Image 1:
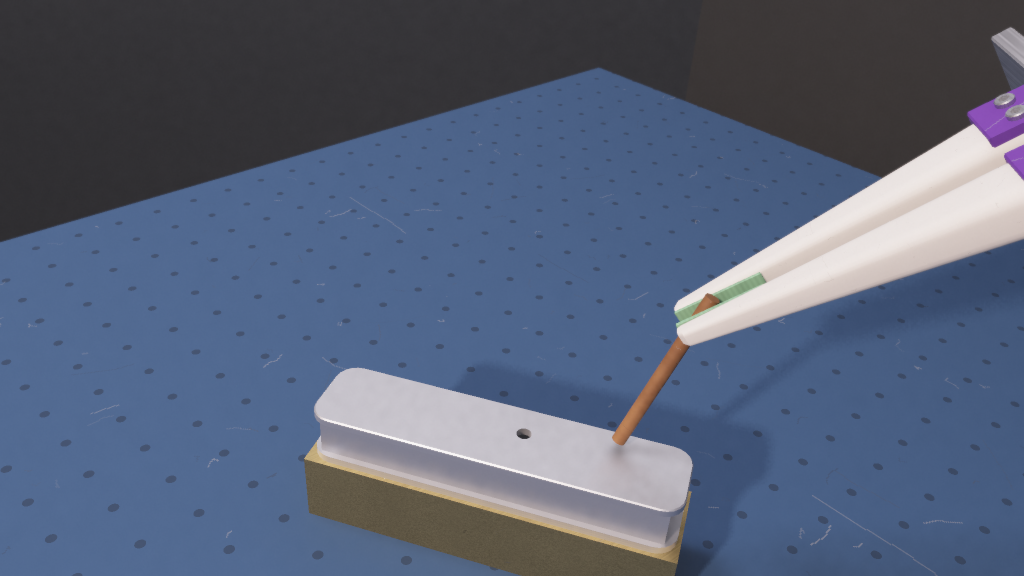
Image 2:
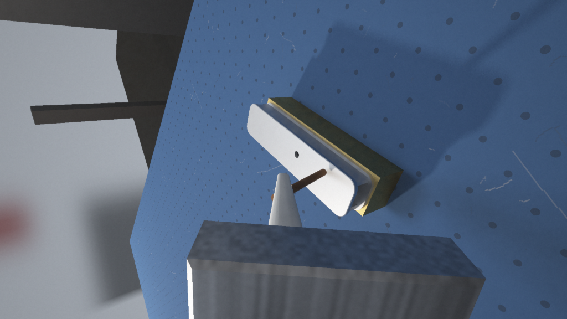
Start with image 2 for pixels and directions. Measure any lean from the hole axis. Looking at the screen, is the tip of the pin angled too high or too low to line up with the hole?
Too high

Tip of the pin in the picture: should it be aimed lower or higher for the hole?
lower

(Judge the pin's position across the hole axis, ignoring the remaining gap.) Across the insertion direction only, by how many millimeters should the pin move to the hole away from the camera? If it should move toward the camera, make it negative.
+25 mm

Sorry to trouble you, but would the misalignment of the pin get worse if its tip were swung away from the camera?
Yes

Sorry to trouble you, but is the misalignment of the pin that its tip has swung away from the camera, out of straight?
Yes

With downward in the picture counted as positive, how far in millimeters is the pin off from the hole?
+15 mm

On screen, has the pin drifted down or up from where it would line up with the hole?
Down
